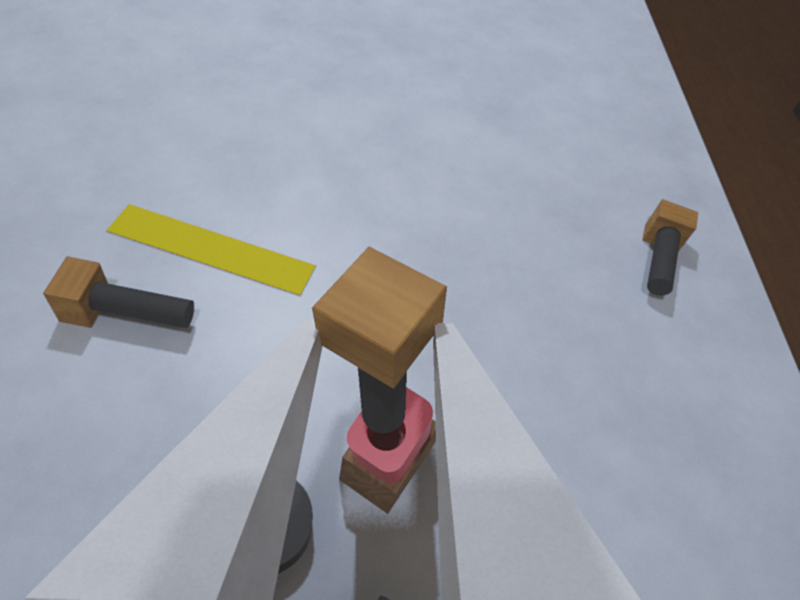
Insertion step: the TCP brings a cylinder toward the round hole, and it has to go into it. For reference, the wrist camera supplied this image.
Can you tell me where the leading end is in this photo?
[383, 412]
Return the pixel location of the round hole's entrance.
[386, 431]
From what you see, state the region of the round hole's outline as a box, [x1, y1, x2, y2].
[366, 411, 405, 451]
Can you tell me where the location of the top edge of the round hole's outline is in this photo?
[386, 411]
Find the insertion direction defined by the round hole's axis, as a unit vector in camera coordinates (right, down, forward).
[0.01, 0.41, 0.91]
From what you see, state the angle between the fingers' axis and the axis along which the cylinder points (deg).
64.2
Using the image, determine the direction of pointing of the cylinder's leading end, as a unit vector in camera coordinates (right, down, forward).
[-0.01, 0.59, 0.80]
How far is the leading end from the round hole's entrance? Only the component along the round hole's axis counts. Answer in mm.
Can't tell exactly from nearly end-on: roughly 23 to 50 mm. A side view would settle it.
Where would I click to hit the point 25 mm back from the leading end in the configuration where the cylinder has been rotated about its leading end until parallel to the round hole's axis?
[381, 395]
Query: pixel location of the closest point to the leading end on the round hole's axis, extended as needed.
[383, 412]
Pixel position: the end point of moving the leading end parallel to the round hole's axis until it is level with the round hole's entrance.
[386, 431]
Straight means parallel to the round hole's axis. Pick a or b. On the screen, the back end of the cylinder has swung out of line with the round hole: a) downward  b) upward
b
